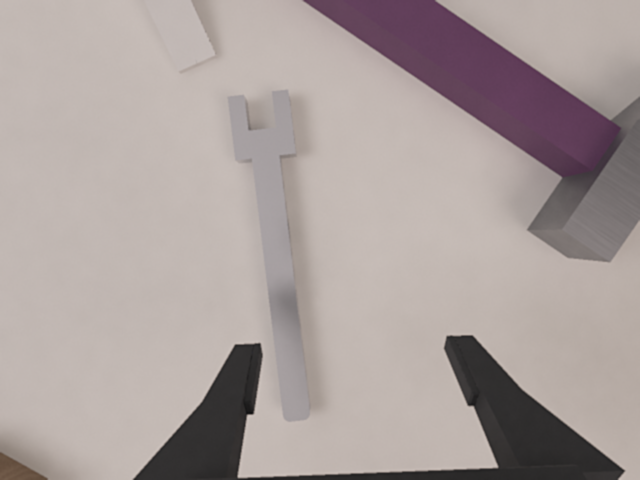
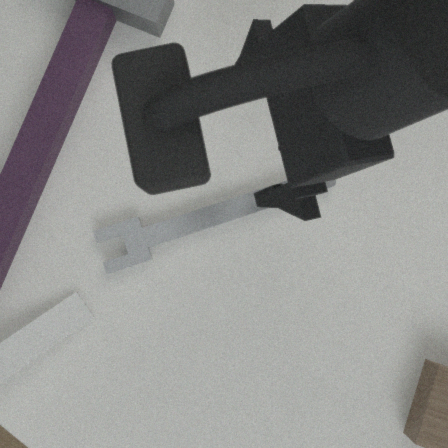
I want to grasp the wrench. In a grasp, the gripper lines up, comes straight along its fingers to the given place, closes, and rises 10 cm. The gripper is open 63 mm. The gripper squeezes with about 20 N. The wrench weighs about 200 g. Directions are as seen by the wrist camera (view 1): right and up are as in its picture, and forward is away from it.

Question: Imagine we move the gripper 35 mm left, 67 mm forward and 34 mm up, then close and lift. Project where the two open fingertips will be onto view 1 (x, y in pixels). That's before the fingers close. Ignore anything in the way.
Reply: (218, 246) and (334, 242)

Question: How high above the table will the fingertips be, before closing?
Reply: 6 mm

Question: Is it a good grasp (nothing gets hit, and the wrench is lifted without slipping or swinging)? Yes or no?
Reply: Yes

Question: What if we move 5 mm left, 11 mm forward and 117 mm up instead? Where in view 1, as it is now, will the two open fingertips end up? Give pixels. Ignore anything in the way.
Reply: (254, 29) and (421, 23)

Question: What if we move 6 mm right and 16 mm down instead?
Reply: (280, 395) and (462, 388)

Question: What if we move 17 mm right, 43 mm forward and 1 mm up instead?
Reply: (313, 318) and (447, 313)

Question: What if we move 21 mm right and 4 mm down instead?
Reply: (323, 359) and (505, 352)

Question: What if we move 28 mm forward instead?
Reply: (273, 327) and (420, 321)

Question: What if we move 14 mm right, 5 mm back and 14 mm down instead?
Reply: (301, 395) and (492, 388)

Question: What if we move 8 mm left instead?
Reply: (239, 348) and (421, 341)
